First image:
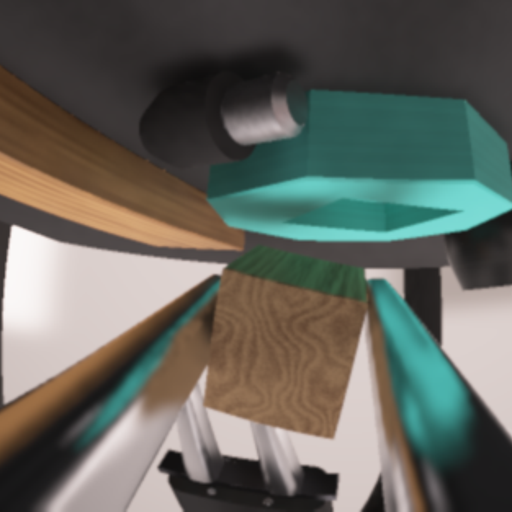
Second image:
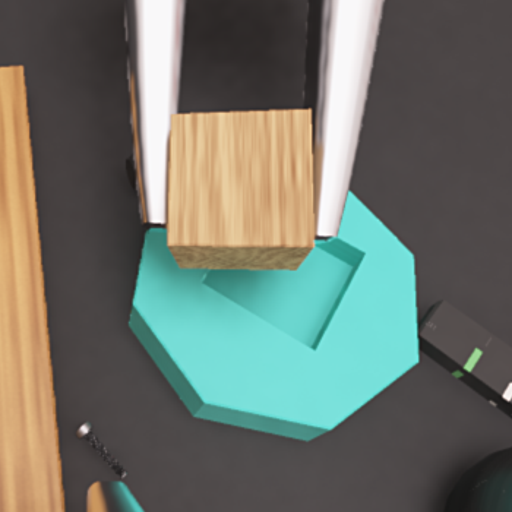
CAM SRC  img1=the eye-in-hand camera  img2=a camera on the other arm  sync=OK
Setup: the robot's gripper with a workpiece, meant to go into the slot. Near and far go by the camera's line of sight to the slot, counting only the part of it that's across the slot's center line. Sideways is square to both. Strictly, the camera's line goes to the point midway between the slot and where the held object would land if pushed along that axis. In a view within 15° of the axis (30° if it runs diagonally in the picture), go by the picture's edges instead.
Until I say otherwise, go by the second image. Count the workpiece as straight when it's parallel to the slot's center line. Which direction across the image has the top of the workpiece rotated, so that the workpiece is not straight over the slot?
Left

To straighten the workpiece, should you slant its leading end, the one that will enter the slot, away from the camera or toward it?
toward

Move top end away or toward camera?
away

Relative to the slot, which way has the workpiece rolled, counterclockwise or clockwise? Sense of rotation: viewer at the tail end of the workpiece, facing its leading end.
counterclockwise
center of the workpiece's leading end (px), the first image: (303, 269)
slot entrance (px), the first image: (369, 218)
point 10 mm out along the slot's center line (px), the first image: (370, 253)
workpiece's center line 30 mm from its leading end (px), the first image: (283, 367)
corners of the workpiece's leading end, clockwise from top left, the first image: (225, 266), (258, 244), (364, 268), (366, 300)
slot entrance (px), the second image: (284, 267)
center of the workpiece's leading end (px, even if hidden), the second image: (237, 214)
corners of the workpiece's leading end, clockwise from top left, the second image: (183, 163), (292, 161), (294, 269), (181, 267)
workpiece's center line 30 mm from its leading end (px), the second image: (238, 188)
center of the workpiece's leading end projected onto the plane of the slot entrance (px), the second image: (226, 237)
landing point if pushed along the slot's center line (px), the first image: (304, 212)
